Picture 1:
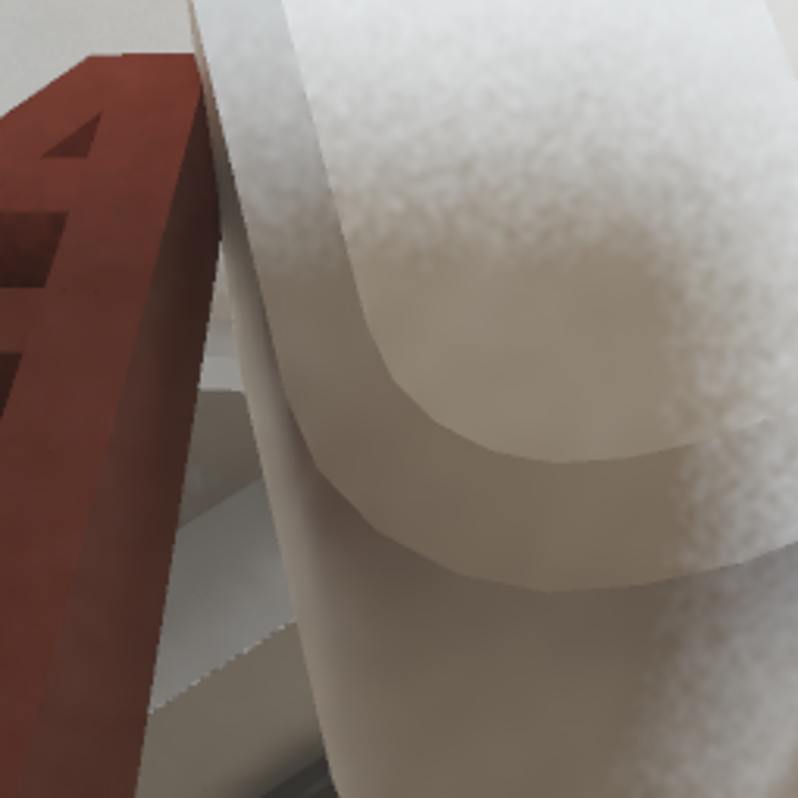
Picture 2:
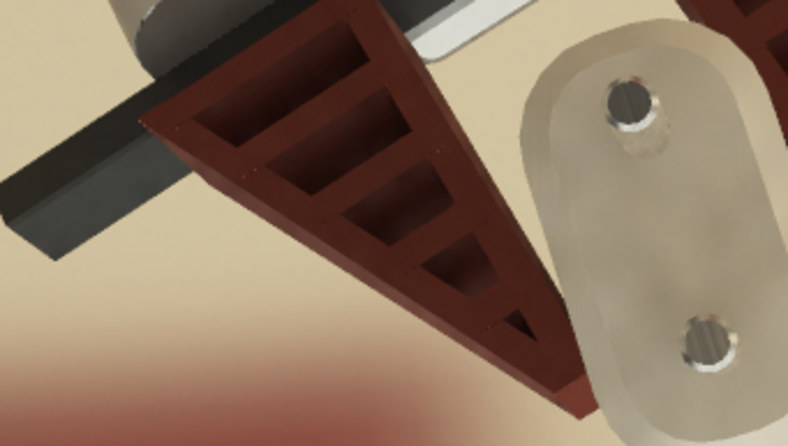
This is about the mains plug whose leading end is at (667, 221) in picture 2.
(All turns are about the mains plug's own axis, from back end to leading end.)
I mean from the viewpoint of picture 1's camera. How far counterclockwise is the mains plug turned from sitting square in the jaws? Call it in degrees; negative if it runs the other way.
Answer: 15

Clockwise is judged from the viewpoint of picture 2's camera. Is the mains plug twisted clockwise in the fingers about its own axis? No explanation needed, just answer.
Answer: Yes

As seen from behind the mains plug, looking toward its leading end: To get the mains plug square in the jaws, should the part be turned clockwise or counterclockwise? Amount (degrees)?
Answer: Clockwise, 15°

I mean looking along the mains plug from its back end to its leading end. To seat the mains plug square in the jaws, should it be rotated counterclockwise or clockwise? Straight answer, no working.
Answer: Clockwise
